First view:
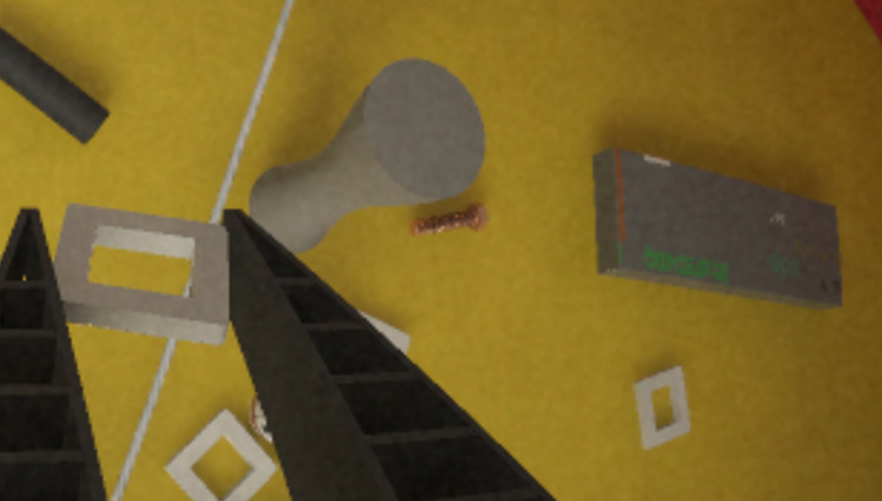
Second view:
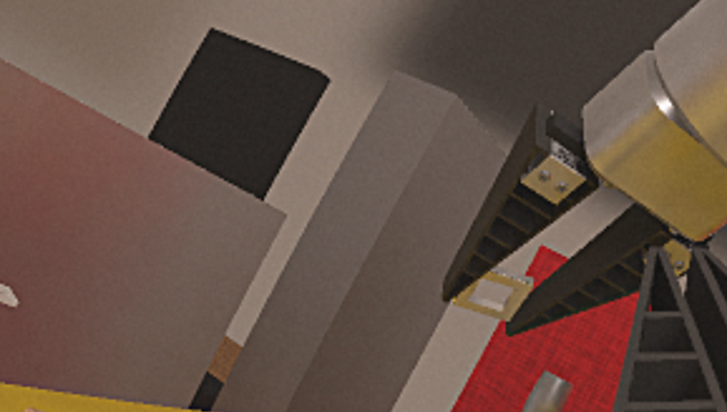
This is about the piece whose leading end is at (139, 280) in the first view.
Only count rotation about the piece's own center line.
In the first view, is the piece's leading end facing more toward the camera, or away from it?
away
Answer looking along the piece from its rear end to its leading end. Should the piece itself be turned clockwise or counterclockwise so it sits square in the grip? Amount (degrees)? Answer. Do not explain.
15° counterclockwise
